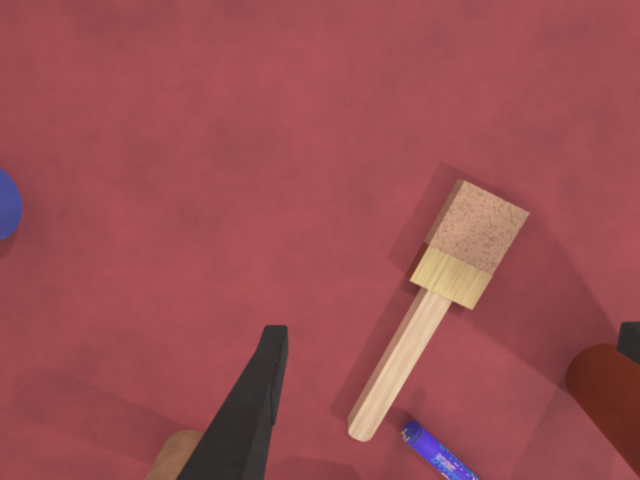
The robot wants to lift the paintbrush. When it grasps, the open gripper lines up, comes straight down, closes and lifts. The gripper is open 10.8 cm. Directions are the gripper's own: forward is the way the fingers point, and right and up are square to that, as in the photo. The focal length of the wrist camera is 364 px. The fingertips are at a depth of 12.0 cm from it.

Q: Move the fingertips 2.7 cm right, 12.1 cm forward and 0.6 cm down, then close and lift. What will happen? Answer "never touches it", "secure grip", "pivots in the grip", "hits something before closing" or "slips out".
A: secure grip

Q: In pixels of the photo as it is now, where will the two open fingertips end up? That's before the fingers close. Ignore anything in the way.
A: (346, 259) and (511, 257)

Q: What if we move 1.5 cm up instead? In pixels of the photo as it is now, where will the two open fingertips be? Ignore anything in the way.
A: (286, 295) and (625, 291)

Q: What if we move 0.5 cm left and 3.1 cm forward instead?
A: (282, 303) and (544, 300)

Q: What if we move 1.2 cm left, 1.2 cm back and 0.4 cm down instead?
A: (245, 370) and (604, 367)

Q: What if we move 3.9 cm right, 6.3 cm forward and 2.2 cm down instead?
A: (376, 320) and (589, 318)

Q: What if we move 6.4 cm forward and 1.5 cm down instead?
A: (301, 305) and (513, 303)
